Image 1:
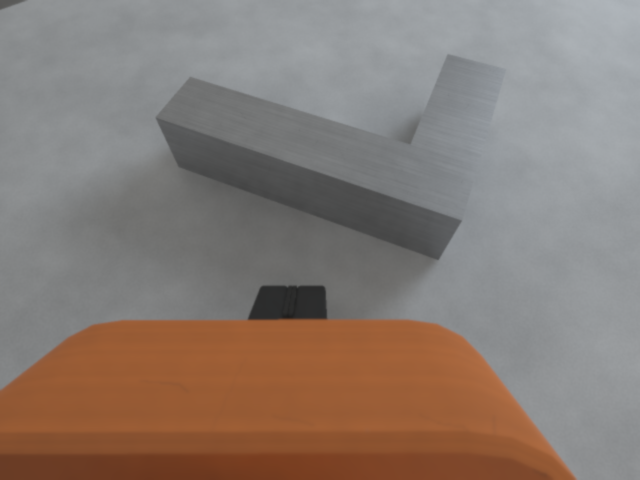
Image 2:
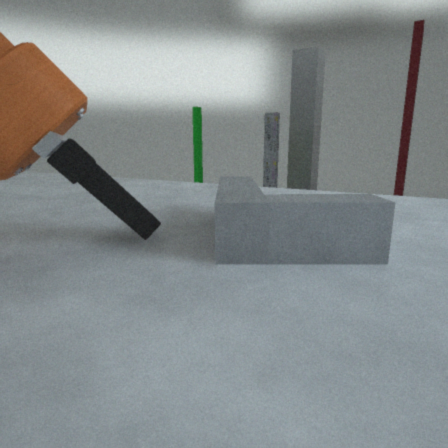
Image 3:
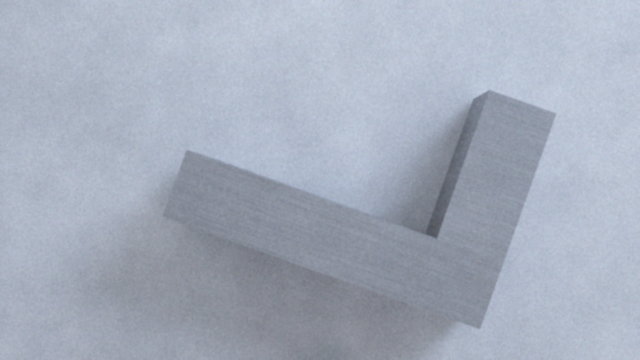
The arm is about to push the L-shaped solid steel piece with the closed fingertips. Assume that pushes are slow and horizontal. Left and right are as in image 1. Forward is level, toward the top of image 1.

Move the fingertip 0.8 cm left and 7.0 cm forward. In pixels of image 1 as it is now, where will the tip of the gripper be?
(281, 166)

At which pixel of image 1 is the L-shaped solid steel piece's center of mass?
(357, 154)

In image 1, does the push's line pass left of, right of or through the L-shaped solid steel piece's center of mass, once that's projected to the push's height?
Left of it

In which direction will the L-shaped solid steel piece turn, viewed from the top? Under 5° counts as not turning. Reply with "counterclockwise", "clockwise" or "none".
clockwise
